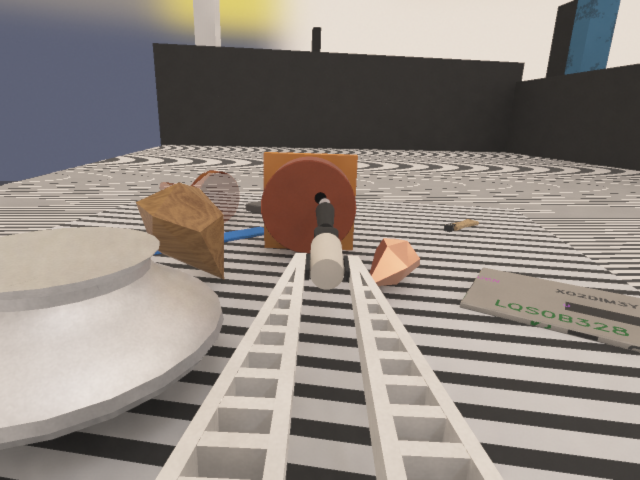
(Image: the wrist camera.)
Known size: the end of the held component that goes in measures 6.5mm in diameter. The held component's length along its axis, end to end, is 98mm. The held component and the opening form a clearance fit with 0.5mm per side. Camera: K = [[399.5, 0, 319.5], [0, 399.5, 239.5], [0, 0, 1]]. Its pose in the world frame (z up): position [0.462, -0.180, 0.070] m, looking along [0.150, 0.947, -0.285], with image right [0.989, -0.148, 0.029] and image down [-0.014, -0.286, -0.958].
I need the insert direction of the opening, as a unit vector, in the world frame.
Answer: [0.15, 0.99, 0.00]

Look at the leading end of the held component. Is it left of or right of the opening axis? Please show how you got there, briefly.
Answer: Tip at (324, 203), opening at (320, 198)
Gap along the axis ≈ 11.8 mm
Pushed straight in, it lands at (324, 200)
Its miss has a component of 4.2 px right
Scale that way ≈ 1.67 px/mm
Offset = 4.2 / 1.67 = 2.5 mm
Answer: Right

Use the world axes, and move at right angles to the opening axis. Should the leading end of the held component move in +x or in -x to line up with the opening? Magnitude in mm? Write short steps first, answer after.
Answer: Move right ≈ -2.5 mm, along [0.99, -0.15, 0.03]
Move down in the image ≈ -1.1 mm, along [0.03, 0.00, -1.00]
x: -2.5 × 0.99 + -1.1 × 0.03 = -2.5 mm
Answer: -x, 2.5 mm

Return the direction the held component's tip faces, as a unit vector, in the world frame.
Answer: [0.15, 0.99, 0.05]

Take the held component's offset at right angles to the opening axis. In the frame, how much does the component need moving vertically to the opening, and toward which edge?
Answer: 1.1 mm, toward the top edge

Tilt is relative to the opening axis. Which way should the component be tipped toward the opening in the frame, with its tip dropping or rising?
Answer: dropping
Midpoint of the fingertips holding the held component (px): (326, 259)
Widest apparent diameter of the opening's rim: 12 px
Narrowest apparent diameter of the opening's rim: 12 px
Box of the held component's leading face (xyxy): [319, 198, 330, 209]
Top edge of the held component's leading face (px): (324, 198)
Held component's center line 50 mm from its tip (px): (325, 231)
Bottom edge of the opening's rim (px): (320, 204)
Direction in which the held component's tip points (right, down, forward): [0.00, -0.33, 0.94]
